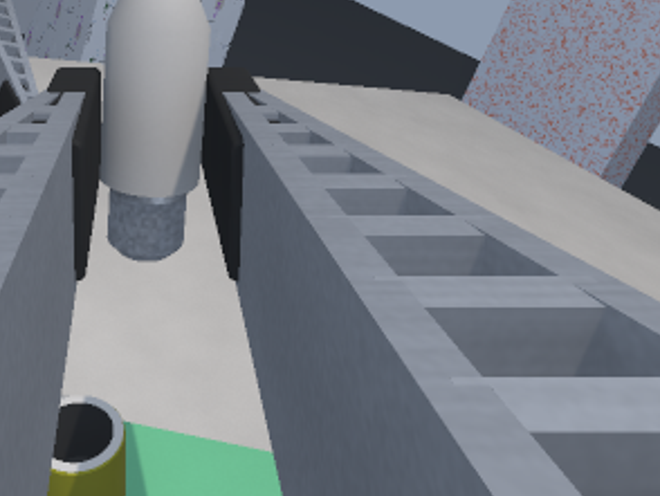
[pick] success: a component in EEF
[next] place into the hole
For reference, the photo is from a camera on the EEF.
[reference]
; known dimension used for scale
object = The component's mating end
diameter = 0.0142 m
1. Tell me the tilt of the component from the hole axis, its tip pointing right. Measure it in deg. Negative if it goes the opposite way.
-3

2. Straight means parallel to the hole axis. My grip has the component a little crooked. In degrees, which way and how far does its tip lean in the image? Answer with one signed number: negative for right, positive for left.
3°

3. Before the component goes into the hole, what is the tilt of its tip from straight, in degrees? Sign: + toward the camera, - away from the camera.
+4°

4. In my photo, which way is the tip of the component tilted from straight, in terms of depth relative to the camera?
Toward the camera

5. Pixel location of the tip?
[144, 248]

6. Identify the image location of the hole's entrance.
[76, 431]

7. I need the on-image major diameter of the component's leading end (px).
53 px

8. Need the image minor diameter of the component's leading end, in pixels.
25 px

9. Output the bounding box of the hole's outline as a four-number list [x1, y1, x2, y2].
[39, 402, 113, 462]

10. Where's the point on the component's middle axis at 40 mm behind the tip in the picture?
[157, 36]

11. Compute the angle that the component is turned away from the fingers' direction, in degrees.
92°

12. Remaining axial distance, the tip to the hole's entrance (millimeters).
40.7 mm

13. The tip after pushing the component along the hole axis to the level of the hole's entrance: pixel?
[143, 429]

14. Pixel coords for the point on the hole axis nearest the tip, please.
[71, 249]

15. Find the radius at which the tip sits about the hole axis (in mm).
13.5 mm
